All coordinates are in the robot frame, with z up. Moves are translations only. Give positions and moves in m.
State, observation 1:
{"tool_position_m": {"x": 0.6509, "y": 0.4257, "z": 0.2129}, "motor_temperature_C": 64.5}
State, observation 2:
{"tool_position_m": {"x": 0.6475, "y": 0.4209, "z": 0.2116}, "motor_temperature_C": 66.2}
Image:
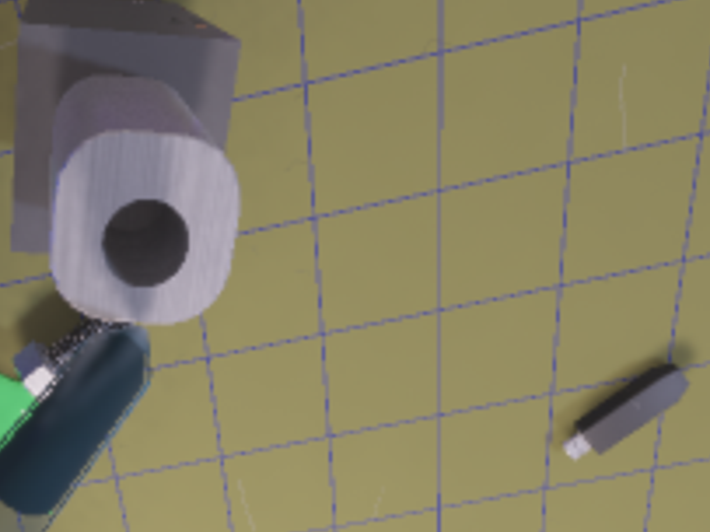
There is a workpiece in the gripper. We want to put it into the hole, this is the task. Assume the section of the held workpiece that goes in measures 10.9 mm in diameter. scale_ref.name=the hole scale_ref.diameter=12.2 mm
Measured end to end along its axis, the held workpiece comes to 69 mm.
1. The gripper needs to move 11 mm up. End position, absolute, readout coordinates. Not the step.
{"x": 0.6475, "y": 0.4209, "z": 0.2226}
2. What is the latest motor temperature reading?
66.2 C
